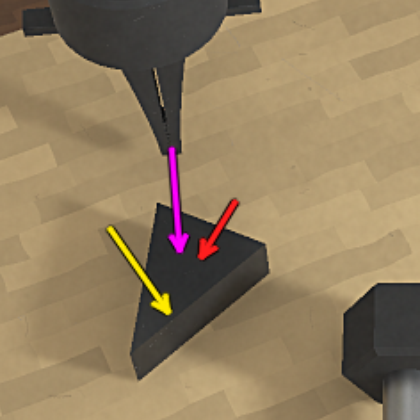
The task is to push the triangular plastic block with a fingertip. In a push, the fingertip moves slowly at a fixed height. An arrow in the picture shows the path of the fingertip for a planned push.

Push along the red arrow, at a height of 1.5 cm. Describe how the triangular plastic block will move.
It slides along with almost no turn.
